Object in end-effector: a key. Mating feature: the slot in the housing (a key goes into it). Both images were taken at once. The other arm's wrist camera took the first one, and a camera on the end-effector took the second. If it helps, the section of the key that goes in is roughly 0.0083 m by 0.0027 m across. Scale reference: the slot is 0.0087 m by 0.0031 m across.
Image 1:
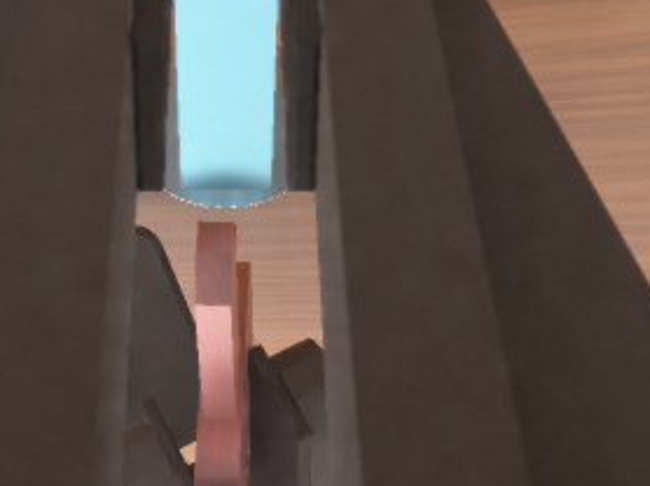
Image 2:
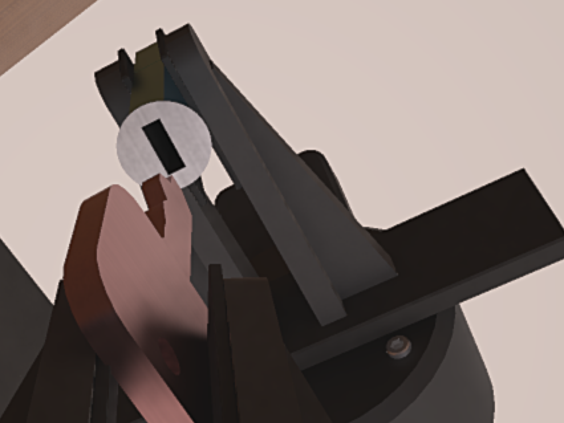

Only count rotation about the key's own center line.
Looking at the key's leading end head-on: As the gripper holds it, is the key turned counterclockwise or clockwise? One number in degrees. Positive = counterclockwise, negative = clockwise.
-31

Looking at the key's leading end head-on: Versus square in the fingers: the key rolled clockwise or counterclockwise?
Clockwise

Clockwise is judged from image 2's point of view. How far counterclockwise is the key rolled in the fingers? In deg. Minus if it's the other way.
31
